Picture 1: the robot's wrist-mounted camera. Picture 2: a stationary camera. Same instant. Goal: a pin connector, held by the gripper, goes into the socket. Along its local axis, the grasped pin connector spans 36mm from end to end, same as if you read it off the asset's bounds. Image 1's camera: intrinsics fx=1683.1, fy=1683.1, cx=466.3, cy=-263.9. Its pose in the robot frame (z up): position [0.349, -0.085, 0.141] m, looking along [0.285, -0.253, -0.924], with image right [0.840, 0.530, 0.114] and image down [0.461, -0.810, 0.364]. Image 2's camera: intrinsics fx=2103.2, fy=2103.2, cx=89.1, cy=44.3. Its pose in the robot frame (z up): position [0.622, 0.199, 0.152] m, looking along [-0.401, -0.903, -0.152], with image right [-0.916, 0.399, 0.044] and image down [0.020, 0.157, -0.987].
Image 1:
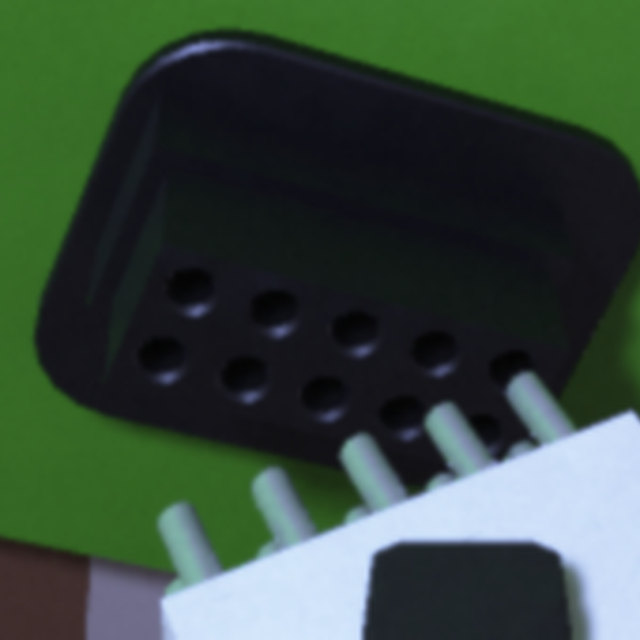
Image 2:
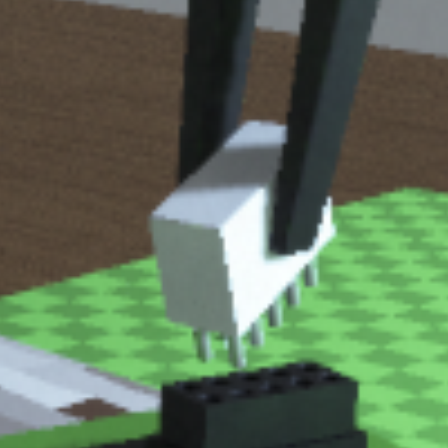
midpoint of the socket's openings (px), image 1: (340, 366)
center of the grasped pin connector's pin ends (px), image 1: (358, 485)
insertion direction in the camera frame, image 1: [-0.11, -0.36, 0.92]
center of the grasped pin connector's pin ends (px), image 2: (259, 319)
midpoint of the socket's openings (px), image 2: (260, 382)
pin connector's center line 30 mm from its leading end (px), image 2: (239, 197)
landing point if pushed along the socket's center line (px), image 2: (255, 382)
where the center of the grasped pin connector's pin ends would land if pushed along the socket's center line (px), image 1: (350, 371)
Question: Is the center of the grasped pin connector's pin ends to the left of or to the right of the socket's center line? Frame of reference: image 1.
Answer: right
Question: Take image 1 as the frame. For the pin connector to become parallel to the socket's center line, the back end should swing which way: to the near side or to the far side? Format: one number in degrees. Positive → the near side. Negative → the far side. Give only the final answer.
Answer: 1.4
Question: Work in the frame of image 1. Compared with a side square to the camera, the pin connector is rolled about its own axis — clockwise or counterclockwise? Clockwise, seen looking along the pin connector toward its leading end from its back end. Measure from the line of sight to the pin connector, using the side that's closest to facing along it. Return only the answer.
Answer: clockwise
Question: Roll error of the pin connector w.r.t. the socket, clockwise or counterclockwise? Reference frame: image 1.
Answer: counterclockwise
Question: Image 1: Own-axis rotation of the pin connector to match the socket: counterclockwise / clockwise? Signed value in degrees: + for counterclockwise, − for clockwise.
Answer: -22.5
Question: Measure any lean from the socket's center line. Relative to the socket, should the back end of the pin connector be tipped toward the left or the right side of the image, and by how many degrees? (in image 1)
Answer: Toward the left side, 20.6 degrees
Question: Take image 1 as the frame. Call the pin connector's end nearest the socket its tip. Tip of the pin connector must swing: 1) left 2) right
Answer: 2
